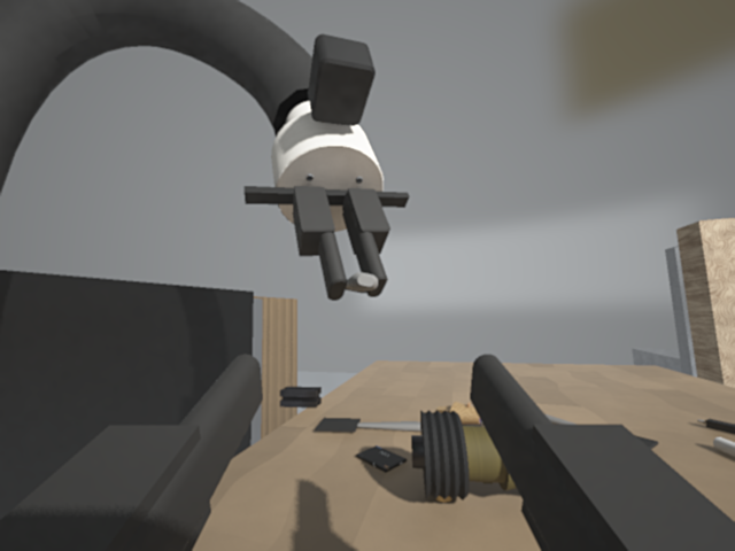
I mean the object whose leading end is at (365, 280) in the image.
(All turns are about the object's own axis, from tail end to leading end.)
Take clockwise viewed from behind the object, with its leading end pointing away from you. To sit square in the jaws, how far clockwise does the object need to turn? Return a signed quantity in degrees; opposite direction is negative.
15.9

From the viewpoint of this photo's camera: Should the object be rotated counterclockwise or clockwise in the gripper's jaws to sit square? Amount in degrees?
15.9 degrees counterclockwise
